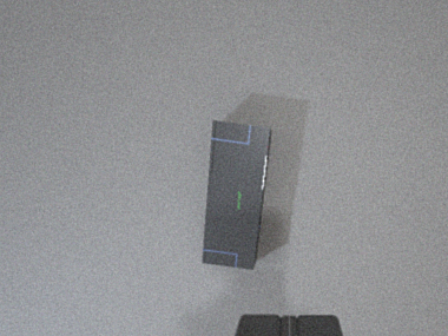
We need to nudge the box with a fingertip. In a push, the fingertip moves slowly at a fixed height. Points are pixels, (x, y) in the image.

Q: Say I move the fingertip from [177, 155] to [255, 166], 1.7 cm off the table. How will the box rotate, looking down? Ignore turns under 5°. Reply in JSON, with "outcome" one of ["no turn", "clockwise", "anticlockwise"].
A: {"outcome": "clockwise"}
